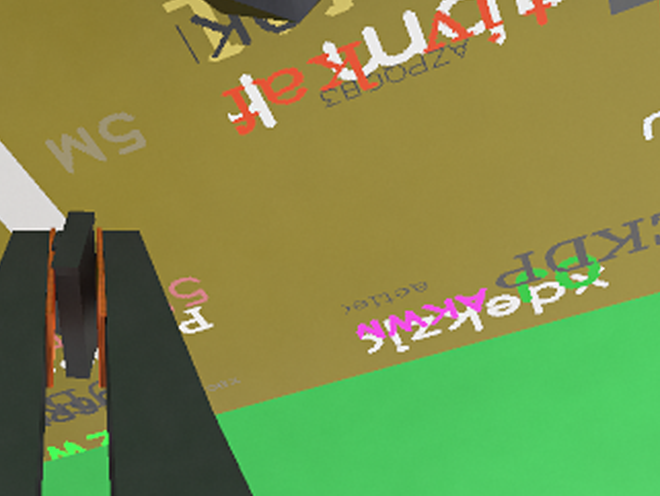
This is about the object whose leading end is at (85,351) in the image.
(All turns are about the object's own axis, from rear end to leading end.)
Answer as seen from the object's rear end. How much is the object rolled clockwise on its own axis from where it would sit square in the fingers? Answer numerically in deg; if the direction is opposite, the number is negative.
11

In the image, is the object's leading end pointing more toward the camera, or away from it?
Away

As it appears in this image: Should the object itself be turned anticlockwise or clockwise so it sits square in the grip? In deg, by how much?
Anticlockwise, 11°

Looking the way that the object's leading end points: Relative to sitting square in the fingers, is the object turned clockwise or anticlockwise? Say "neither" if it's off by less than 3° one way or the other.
Clockwise
